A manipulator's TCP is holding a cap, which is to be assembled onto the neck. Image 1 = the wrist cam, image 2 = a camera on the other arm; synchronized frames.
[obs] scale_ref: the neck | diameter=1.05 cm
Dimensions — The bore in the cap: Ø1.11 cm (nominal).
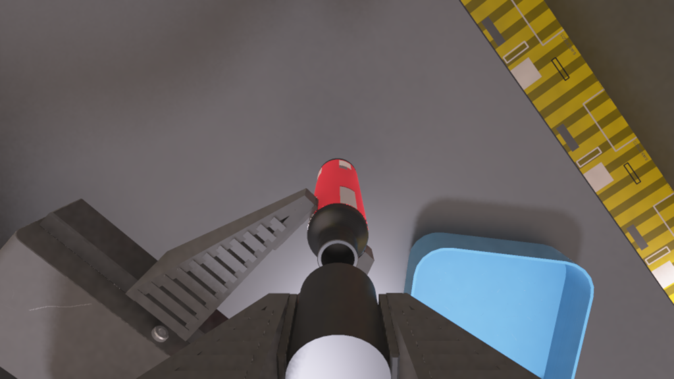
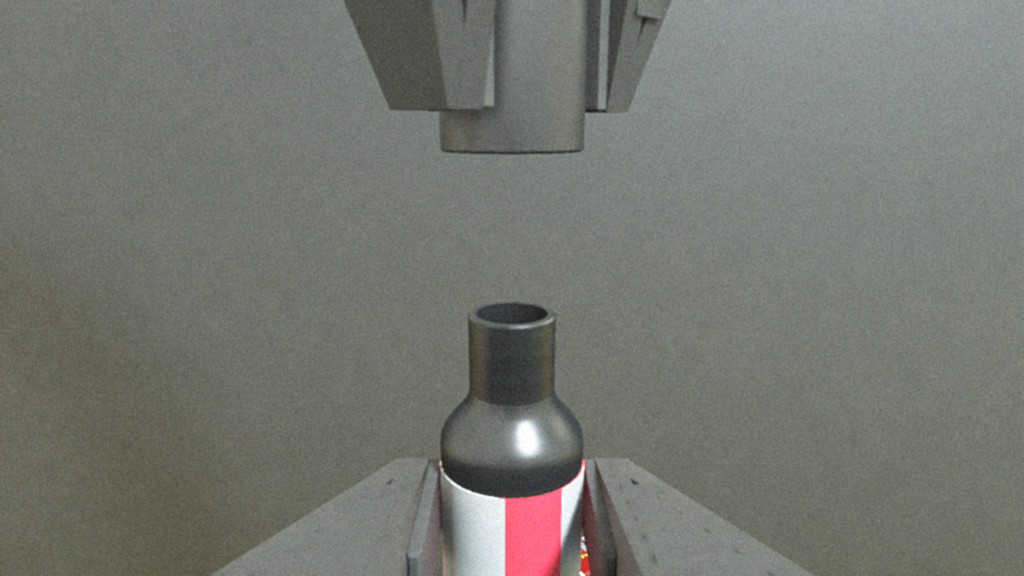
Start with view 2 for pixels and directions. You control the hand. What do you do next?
It's lined up and straight, so push it straight on.
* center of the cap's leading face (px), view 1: [337, 297]
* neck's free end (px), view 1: [337, 259]
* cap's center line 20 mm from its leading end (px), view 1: [338, 360]
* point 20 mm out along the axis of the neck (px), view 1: [337, 300]
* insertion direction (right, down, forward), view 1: [0.00, -0.26, 0.97]
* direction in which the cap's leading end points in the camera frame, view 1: [0.00, -0.26, 0.97]
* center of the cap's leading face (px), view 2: [512, 151]
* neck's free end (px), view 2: [511, 313]
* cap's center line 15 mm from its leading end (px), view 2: [512, 4]
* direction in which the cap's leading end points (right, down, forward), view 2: [0.00, 0.97, 0.25]
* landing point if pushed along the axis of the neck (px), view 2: [512, 313]
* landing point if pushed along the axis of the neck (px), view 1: [337, 259]
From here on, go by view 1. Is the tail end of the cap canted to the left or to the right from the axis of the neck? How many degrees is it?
0°
